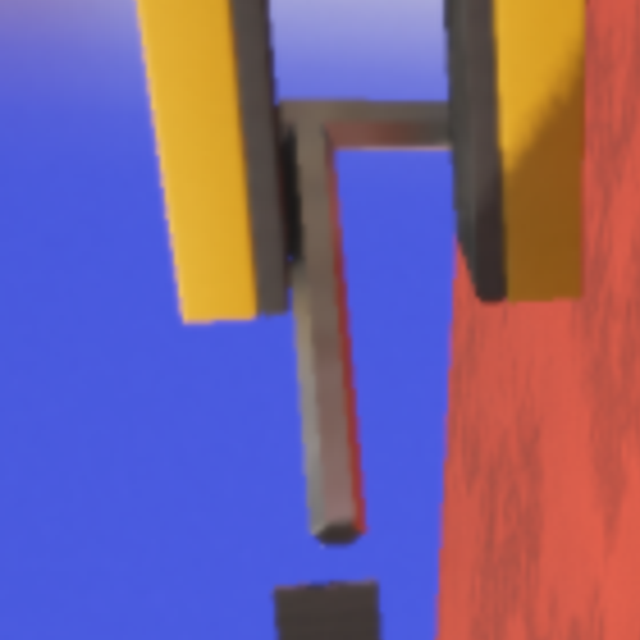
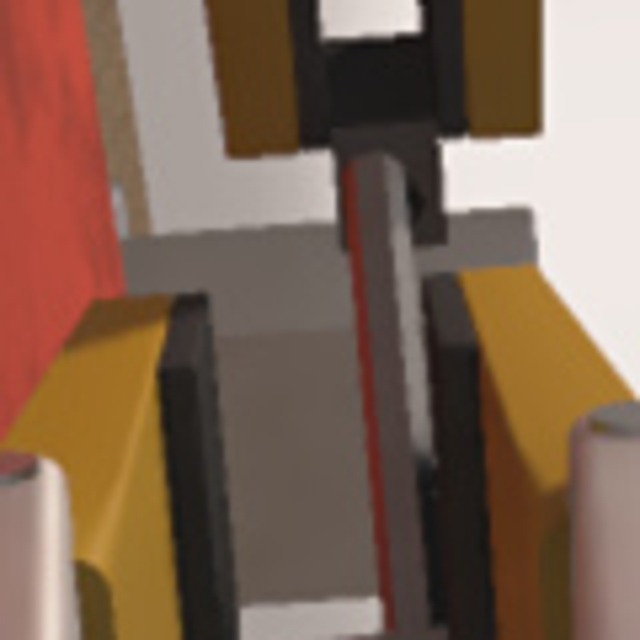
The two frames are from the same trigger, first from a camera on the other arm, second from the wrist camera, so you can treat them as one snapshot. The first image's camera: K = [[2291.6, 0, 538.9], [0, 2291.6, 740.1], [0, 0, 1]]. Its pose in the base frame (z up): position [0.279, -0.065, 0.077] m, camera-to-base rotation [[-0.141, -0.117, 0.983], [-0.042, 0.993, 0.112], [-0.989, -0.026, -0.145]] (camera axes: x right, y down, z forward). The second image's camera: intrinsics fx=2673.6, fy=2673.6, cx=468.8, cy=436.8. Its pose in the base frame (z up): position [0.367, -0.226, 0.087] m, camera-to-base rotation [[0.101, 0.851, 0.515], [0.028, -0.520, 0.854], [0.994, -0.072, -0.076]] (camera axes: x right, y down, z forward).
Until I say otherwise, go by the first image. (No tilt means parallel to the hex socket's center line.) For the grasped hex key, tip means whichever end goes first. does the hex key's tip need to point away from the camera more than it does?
yes

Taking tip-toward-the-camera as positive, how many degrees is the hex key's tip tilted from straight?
31 degrees

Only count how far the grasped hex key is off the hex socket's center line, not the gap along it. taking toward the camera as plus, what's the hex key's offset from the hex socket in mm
+5 mm

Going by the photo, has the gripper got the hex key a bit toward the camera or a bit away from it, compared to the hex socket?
A bit toward the camera, 5 mm.

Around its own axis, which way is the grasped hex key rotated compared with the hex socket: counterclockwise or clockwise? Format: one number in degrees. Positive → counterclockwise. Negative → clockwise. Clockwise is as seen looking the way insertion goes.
6
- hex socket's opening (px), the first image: (325, 584)
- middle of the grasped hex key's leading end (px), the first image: (338, 535)
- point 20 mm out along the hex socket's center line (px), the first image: (304, 310)
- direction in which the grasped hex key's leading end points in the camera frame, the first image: [0.10, 0.91, -0.40]
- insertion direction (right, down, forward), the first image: [0.07, 0.99, 0.13]
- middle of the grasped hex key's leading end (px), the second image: (372, 166)
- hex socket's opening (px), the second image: (391, 205)
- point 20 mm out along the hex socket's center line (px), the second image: (408, 341)
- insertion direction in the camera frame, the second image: [-0.08, -0.51, 0.86]
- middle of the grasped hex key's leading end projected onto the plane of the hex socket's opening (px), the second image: (369, 144)
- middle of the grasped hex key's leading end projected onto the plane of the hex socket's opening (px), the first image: (342, 586)

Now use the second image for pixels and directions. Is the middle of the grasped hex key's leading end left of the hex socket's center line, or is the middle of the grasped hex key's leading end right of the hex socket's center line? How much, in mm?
left, 1 mm

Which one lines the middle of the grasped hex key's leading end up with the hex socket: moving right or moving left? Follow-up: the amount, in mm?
right, 1 mm

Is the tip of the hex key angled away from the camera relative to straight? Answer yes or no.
no

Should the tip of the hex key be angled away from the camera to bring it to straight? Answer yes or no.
yes
